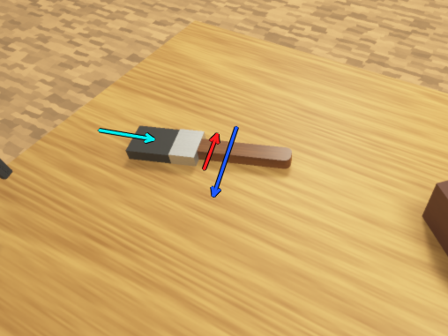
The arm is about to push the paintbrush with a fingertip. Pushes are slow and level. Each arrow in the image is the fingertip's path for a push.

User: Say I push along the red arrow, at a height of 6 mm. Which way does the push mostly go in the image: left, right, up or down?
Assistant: up

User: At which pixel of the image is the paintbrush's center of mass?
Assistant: (199, 148)

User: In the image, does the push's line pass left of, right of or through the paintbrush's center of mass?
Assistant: Right of it

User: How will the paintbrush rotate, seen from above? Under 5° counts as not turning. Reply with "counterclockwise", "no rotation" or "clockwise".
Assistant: counterclockwise
